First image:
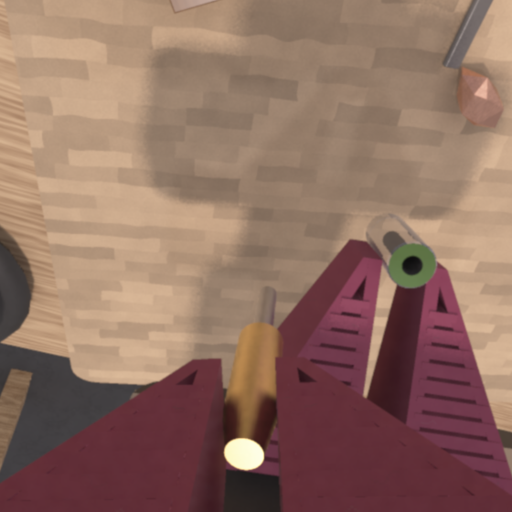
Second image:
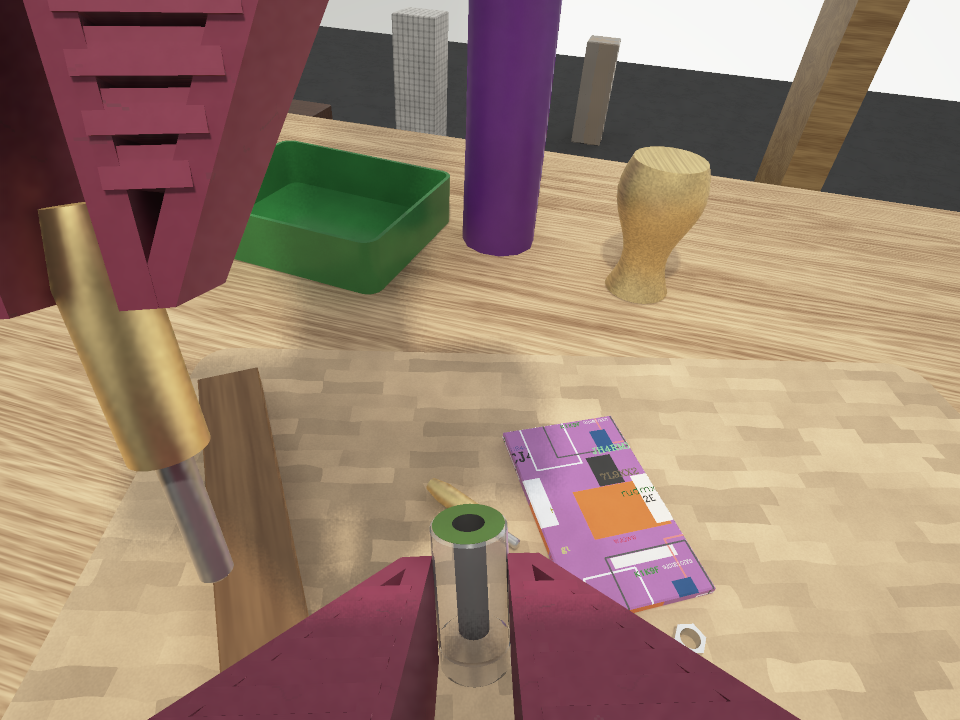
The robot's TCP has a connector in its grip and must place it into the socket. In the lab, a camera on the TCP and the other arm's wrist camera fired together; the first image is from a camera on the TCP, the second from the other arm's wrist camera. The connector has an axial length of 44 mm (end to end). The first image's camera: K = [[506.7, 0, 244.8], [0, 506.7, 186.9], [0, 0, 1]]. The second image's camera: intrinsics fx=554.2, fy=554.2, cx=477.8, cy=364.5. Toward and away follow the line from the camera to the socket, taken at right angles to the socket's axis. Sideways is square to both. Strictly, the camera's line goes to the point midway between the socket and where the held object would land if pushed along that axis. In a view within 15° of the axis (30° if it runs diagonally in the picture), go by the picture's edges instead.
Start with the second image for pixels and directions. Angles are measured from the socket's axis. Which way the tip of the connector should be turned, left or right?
It should be turned to the left.
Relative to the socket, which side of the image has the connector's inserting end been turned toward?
Right
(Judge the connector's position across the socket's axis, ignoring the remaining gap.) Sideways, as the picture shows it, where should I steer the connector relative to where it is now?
Further right
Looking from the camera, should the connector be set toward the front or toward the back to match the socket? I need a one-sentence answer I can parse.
It should be set toward the back.
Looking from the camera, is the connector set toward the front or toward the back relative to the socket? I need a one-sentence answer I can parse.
It is set toward the front.
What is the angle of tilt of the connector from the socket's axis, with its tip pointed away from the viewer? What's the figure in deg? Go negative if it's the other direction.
6
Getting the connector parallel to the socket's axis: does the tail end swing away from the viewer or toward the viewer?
Away
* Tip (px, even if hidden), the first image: (268, 292)
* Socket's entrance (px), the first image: (412, 265)
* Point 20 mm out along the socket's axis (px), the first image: (444, 305)
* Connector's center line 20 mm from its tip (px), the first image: (259, 348)
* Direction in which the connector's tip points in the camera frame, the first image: [0.12, -0.32, 0.94]
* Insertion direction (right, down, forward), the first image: [0.03, -0.22, 0.98]
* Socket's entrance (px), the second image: (468, 522)
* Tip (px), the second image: (218, 574)
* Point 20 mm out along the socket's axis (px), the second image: (461, 388)
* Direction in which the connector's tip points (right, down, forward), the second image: [0.11, 0.91, 0.39]
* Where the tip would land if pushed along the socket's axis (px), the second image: (219, 580)
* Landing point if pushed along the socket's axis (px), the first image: (268, 291)
